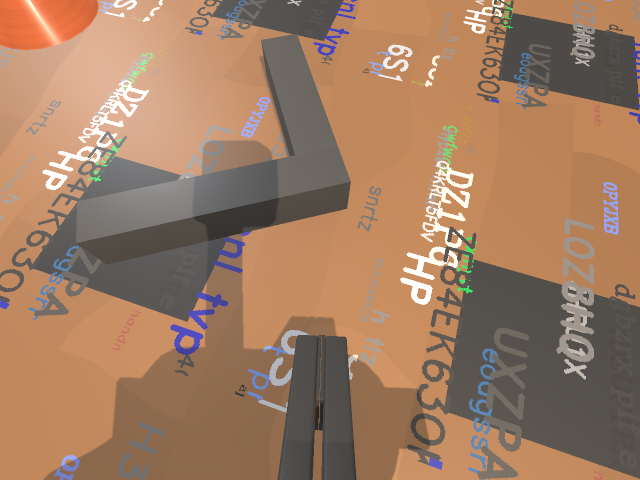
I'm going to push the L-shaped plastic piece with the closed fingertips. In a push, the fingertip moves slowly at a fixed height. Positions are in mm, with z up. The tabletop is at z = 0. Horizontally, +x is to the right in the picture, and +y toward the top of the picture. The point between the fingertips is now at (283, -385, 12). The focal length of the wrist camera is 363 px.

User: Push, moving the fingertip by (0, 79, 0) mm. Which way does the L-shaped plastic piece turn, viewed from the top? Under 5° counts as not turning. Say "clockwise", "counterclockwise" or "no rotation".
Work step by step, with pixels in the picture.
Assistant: The push goes from (321, 348) to (320, 171).
In the picture, it goes mostly up.
The center of mass is at (256, 160).
The push's line passes right of the center of mass.
Pushing up, right of the center of mass, turns it counterclockwise.
Answer: counterclockwise

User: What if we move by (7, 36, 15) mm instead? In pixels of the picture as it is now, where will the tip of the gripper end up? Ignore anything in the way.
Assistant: (340, 241)

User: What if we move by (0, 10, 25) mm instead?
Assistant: (321, 304)
